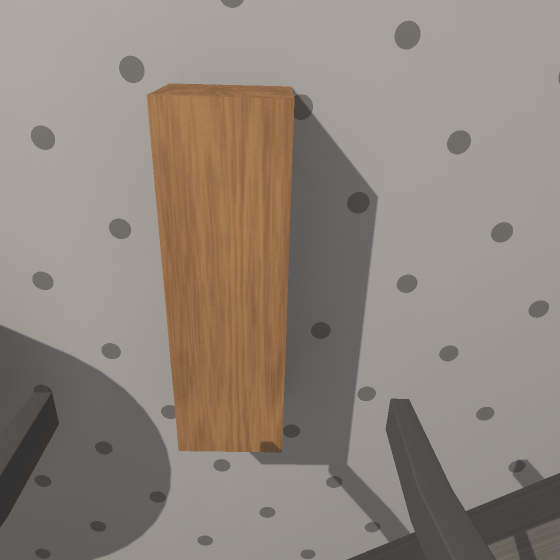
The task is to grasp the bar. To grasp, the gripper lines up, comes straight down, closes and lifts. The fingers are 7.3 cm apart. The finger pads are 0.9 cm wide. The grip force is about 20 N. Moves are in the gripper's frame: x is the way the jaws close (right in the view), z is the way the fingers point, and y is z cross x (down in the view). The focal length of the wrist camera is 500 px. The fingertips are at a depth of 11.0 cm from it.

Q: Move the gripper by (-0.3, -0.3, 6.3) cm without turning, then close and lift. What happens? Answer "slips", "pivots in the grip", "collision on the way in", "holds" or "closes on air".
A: holds

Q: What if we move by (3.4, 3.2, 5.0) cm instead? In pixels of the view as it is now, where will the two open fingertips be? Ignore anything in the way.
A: (231, 384) and (446, 388)

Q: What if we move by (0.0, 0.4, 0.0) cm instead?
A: (59, 423) and (385, 428)

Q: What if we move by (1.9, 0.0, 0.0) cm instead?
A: (145, 410) and (475, 416)

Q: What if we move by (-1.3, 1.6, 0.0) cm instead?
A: (12, 461) and (325, 466)

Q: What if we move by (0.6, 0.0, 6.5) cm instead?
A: (150, 277) and (367, 281)
